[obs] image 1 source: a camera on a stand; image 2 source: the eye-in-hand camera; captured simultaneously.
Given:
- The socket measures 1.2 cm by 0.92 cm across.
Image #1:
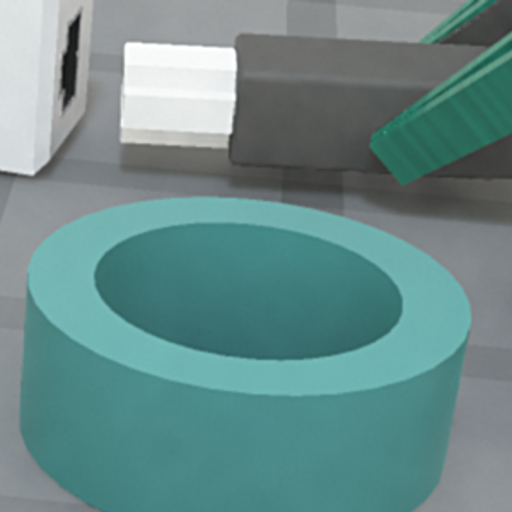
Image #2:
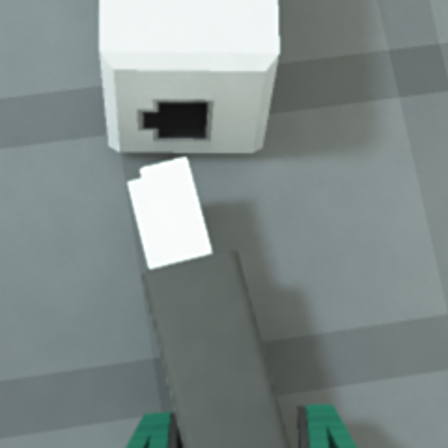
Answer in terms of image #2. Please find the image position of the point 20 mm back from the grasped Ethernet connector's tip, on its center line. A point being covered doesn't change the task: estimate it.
(200, 307)

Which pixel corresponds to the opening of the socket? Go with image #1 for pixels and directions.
(71, 61)

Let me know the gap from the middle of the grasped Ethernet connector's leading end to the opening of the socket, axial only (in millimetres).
7.9

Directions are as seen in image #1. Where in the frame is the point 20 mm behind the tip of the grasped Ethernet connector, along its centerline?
(269, 100)

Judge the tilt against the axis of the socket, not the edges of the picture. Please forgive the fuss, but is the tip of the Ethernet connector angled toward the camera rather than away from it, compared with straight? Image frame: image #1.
Yes

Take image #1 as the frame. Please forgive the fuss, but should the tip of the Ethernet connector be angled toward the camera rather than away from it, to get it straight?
No

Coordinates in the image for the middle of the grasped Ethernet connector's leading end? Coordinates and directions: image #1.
(122, 92)

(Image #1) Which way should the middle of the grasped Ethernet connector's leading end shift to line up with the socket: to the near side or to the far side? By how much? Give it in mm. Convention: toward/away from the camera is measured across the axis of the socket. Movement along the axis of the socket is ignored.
1.2 mm to the far side

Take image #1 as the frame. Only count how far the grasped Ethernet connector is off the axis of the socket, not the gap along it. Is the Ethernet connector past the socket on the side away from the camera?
No

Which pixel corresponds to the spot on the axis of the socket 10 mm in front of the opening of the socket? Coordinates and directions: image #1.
(142, 72)

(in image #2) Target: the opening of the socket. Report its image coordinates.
(182, 120)

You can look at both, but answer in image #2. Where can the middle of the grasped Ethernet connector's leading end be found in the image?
(167, 178)

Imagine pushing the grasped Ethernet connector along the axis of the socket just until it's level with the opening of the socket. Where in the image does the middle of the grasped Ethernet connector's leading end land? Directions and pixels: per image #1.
(66, 84)

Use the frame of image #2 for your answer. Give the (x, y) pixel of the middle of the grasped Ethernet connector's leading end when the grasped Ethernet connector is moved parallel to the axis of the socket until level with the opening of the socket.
(166, 127)

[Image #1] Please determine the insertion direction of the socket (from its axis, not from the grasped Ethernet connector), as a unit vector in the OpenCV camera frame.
[-0.96, -0.18, 0.21]

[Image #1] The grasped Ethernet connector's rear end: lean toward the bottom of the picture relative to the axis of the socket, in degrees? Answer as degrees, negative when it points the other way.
-5

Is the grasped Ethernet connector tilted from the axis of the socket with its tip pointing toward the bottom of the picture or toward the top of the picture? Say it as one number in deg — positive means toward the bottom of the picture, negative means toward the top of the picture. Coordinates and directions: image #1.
+5

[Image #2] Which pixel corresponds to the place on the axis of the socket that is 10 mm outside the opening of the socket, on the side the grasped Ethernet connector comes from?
(182, 184)

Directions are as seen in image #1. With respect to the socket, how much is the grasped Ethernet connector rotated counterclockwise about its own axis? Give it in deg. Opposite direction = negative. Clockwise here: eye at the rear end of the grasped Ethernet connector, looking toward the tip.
+6
